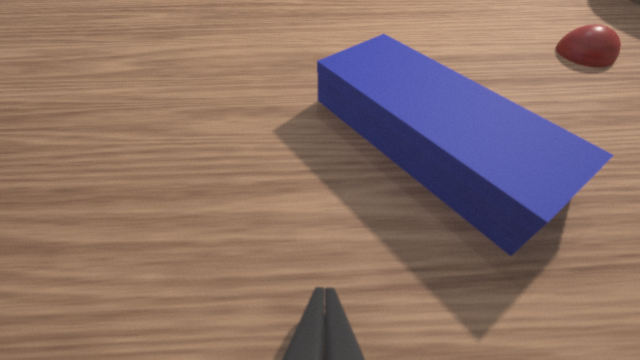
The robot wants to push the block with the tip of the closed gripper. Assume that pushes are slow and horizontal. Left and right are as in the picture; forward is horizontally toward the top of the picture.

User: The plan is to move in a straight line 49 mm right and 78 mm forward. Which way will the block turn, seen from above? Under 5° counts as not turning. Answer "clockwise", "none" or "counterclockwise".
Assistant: none

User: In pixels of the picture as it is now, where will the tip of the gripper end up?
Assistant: [420, 141]

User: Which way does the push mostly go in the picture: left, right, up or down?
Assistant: up

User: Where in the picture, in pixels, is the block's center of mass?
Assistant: [434, 122]

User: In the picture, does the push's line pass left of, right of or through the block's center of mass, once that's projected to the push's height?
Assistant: Through it

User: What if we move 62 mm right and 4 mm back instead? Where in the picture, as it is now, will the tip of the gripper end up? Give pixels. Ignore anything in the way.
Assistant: [507, 310]

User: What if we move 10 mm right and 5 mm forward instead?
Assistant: [352, 285]

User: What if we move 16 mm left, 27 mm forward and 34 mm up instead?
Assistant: [274, 177]
